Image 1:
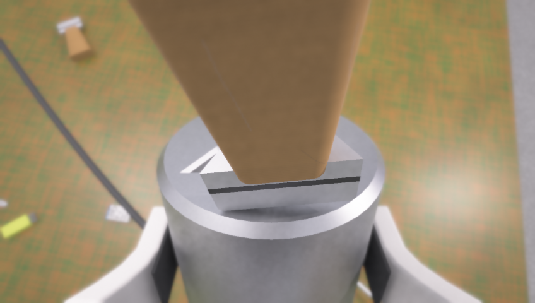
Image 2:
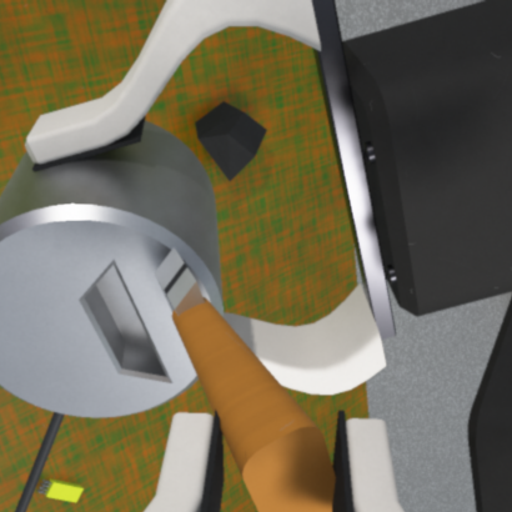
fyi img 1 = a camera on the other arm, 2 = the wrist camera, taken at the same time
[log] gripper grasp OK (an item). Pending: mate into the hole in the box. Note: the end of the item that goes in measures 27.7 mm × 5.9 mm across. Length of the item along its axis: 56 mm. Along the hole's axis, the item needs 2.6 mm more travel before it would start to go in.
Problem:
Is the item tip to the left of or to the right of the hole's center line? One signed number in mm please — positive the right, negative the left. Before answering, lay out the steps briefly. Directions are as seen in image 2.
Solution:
Tip at (180, 299), hole at (122, 332)
Gap along the axis ≈ 2.6 mm
Pushed straight in, it lands at (180, 292)
Its miss has a component of 54.7 px to the right
Scale that way ≈ 4.49 px/mm
Offset = 54.7 / 4.49 = 12.2 mm
Answer: 12.2

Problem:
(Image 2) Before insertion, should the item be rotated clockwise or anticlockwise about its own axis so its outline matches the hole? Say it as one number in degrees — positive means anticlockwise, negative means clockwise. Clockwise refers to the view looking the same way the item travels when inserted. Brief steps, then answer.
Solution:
Across its tip, its midline runs from (169, 305) to (192, 293)
Matched to the hole, that would run from (169, 304) to (192, 293)
So it's rolled about 0°
Answer: 0

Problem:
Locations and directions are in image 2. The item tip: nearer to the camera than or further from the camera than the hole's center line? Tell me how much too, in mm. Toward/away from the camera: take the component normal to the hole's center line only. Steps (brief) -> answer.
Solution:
Image 2: tip at (180, 299), hole at (122, 332)
Image 1: tip at (285, 193), hole at (258, 158)
Let g be the gap along the axis, d the offset away from image 2's camera, and s the offset to the right in image 2
s ≈ 12.2 mm
In image 2 it looks -8.8 mm out along the axis: 0.6 g + 0.79 d - 0.05 s = -8.8
In image 1 it looks 5.5 mm across the axis (right is positive): -0.89 d - 0.45 s = 5.5
Solving: g = 2.6 mm, d = -12.3 mm
Answer: 12.3 mm nearer
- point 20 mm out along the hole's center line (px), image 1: (256, 84)
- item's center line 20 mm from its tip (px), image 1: (275, 131)
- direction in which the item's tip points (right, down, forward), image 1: [0.12, 0.60, 0.79]
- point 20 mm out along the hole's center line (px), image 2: (113, 390)
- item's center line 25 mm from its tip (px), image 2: (222, 368)
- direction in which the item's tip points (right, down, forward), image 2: [-0.44, -0.54, 0.72]
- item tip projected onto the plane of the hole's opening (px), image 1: (285, 202)

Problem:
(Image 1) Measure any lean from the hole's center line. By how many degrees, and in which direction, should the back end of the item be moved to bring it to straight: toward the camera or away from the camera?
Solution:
18°, away from the camera

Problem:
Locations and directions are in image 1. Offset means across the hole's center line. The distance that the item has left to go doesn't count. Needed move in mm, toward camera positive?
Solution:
-16.1 mm

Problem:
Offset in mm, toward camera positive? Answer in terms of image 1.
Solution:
16.1 mm
